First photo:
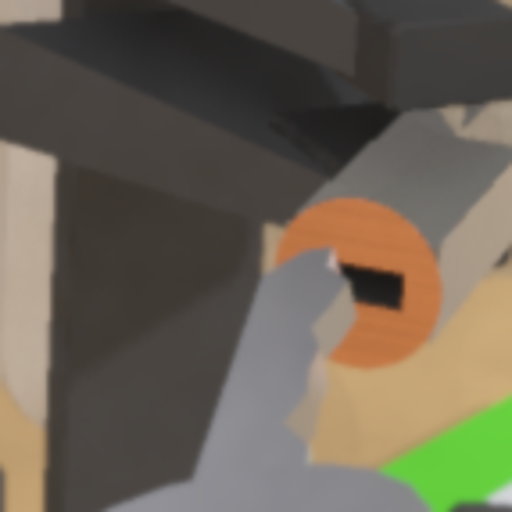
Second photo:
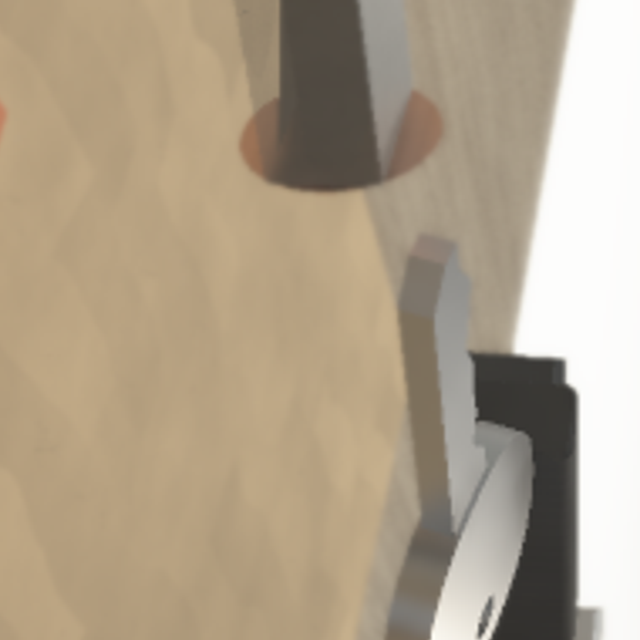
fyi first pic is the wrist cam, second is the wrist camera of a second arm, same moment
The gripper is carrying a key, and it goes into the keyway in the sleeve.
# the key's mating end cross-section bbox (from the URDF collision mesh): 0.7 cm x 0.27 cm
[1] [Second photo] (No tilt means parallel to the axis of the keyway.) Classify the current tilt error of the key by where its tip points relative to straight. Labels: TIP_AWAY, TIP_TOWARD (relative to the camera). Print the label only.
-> TIP_TOWARD
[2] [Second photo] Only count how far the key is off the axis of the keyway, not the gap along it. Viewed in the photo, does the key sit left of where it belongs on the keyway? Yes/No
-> No
